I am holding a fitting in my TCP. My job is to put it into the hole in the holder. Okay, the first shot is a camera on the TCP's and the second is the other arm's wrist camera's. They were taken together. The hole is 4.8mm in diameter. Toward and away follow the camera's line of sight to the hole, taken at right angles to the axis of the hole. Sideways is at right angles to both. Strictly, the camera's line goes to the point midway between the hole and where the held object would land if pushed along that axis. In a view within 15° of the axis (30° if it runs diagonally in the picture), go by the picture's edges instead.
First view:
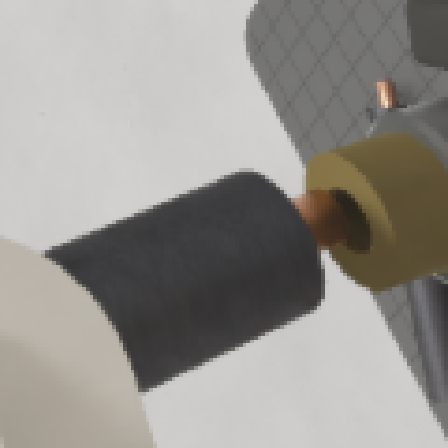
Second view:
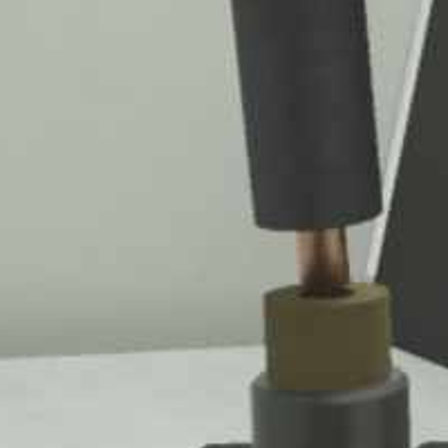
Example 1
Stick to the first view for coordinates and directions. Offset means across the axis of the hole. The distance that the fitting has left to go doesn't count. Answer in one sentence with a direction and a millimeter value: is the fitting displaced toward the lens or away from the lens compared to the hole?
It is displaced 1.8 mm away from the lens.
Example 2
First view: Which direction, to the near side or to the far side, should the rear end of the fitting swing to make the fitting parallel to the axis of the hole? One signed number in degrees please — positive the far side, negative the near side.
3
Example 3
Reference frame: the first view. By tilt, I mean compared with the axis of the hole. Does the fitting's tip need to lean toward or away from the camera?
It needs to lean toward the camera.
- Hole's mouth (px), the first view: x=348, y=220
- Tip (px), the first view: x=329, y=215
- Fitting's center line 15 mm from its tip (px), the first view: x=190, y=277
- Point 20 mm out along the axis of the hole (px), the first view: x=141, y=284
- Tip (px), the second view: x=325, y=284
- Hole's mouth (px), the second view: x=326, y=293
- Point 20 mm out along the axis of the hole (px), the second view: x=317, y=63
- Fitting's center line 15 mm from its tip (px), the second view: x=309, y=118
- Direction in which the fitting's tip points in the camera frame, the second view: [0.08, 0.98, 0.18]
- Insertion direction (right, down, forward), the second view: [0.03, 1.00, 0.09]
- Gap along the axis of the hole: 0.4 mm
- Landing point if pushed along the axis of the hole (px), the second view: x=325, y=288
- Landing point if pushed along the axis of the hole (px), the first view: x=333, y=214
